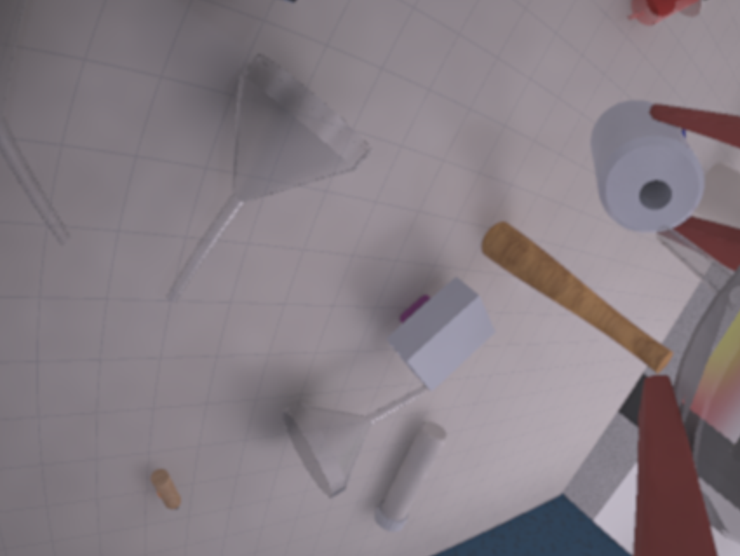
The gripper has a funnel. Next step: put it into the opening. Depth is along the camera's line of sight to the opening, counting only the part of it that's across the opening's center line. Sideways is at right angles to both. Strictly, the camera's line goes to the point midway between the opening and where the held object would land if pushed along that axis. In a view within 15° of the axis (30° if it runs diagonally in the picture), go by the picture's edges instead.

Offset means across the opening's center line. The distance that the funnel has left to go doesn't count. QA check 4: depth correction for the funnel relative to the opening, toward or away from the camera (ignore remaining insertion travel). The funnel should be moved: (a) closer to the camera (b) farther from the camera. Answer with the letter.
a

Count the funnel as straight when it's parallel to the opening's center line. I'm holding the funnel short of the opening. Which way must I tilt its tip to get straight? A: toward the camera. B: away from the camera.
A

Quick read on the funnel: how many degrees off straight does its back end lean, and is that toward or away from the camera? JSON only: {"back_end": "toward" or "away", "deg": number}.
{"back_end": "toward", "deg": 9}

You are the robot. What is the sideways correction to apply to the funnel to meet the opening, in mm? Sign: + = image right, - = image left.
+1.6 mm

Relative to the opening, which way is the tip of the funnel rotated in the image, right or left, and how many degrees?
Left, 14 degrees

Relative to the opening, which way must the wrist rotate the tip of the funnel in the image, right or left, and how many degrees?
Right, 14 degrees

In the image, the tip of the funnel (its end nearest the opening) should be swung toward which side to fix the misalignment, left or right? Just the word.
right
